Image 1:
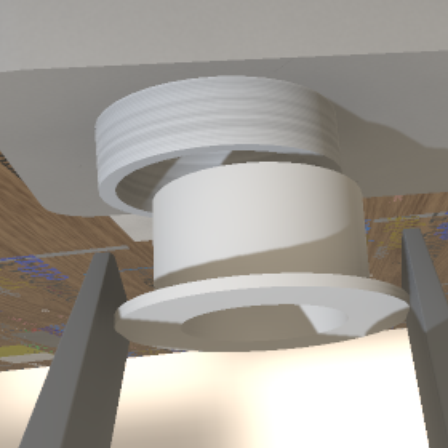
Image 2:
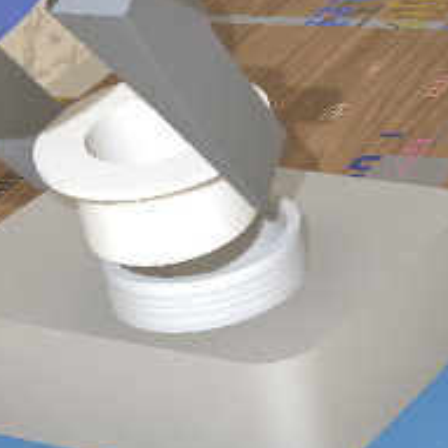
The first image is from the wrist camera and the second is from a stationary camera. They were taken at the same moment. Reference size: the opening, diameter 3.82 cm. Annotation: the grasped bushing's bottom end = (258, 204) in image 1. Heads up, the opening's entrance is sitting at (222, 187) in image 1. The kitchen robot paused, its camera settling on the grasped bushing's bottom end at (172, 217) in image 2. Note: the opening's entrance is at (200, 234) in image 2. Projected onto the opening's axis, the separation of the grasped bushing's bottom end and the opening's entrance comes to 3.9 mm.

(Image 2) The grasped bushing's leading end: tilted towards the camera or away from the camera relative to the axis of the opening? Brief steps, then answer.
Leading end at (172, 217)
20 mm back along its center line: (154, 138)
If it were straight, that would be at (155, 134)
The difference has a component of 3.1 px towards the camera
At about 1.81 px/mm, that's 3.1 / 1.81 = 1.7 mm
Its tail end leans asin(1.7 / 20) = 5° that way, so its leading end points away from the camera
=> Away

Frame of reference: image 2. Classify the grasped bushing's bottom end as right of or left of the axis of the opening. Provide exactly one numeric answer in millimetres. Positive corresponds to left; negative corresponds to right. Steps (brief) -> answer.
Leading end at (172, 217), opening at (200, 234)
Gap along the axis ≈ 3.9 mm
Pushed straight in, it lands at (176, 233)
Its miss has a component of 23.5 px left
Scale that way ≈ 4.65 px/mm
Offset = 23.5 / 4.65 = 5.1 mm
=> 5.1

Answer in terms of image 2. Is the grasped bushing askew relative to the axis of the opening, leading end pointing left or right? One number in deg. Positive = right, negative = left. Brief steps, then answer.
Leading end at (172, 217)
20 mm back along its center line: (154, 138)
If it were straight, that would be at (155, 134)
The difference has a component of 1.8 px left
At about 4.74 px/mm, that's 1.8 / 4.74 = 0.4 mm
Its tail end leans asin(0.4 / 20) = 1° that way, so its leading end points right
=> 1
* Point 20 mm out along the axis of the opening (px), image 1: (232, 295)
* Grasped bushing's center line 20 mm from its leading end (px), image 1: (264, 311)
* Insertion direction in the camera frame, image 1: [-0.11, -0.98, 0.19]
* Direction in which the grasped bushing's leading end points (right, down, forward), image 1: [-0.07, -0.96, 0.27]
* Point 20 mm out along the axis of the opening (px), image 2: (183, 151)
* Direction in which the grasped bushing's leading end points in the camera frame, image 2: [0.12, 0.89, 0.44]
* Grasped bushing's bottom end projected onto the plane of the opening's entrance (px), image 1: (256, 183)
